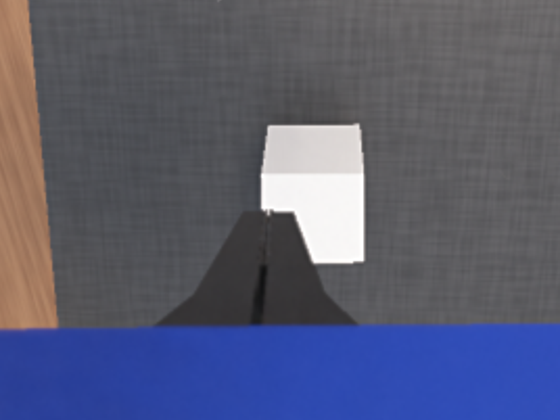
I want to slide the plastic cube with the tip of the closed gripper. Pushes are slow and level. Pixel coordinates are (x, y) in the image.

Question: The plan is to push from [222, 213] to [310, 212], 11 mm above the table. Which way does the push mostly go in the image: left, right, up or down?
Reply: right

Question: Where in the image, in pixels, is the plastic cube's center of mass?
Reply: [313, 190]

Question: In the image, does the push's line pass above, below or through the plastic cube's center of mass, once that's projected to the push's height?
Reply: Below it

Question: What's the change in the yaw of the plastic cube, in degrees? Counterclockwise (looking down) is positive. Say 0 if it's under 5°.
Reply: 43
